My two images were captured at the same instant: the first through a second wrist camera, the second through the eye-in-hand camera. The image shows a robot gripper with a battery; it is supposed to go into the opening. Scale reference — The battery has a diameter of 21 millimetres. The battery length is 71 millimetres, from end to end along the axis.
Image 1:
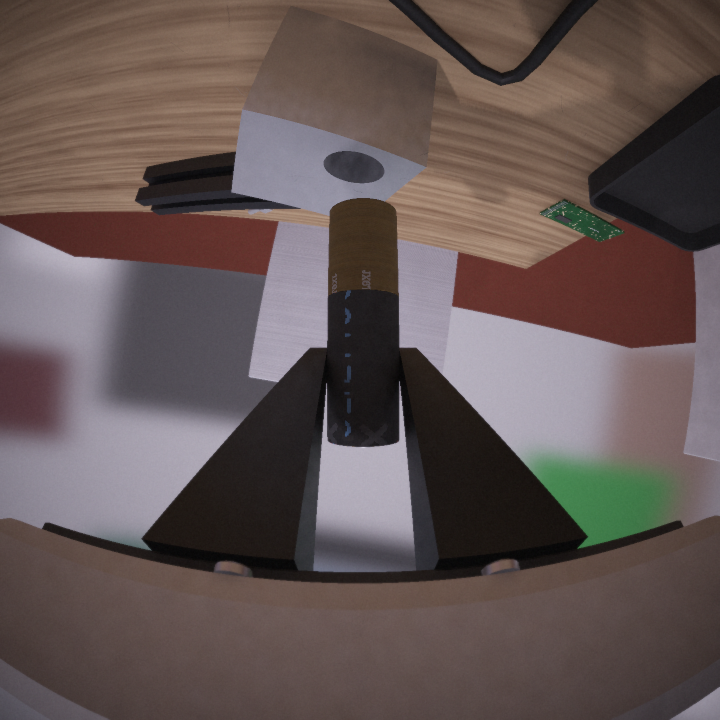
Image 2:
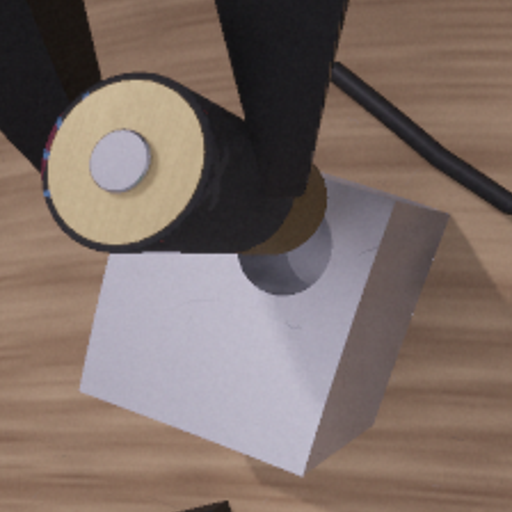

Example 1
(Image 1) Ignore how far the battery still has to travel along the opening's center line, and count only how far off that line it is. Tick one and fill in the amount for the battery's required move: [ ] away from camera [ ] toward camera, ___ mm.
Away from camera, 9 mm

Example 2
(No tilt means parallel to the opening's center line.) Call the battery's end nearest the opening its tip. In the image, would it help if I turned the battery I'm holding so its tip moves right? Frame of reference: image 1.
Yes

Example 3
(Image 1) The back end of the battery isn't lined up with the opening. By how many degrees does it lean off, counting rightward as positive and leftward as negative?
+9°

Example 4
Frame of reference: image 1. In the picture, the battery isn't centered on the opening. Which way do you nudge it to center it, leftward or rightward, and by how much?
Leftward, 6 mm

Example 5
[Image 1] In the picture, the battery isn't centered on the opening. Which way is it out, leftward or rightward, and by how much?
Rightward, 6 mm

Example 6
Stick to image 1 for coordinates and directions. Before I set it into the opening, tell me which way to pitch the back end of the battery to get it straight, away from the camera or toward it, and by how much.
Away from the camera by 2°
